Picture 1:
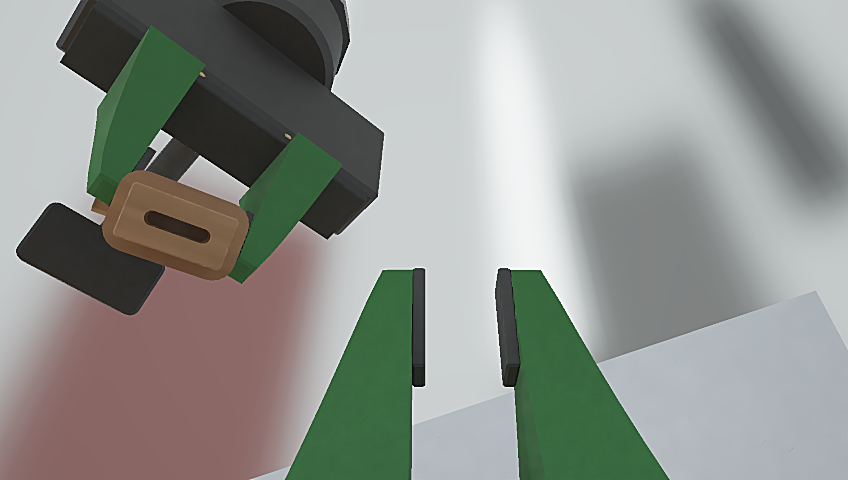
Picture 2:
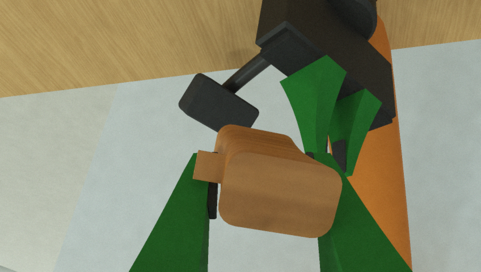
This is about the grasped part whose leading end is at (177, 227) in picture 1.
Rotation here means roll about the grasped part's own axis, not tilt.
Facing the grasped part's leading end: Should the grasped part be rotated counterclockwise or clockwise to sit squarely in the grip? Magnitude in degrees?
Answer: Clockwise, 12°
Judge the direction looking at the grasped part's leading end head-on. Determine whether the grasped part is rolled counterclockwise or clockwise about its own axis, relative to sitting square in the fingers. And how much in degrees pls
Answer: Counterclockwise, 12°
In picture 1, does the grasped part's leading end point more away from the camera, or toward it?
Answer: Toward
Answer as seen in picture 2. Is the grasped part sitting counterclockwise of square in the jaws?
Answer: No
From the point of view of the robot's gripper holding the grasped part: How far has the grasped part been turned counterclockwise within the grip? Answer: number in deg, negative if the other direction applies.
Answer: -12
